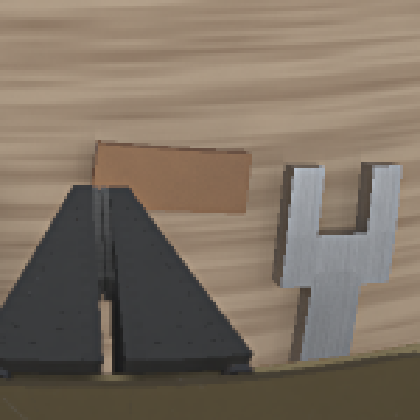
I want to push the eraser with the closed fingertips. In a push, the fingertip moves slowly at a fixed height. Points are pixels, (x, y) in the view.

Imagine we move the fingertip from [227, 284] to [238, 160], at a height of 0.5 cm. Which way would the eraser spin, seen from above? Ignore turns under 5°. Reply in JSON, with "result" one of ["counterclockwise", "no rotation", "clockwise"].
{"result": "counterclockwise"}

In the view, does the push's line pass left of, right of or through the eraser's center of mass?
Right of it

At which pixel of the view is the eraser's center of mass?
[170, 178]

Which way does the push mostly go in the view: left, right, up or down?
up
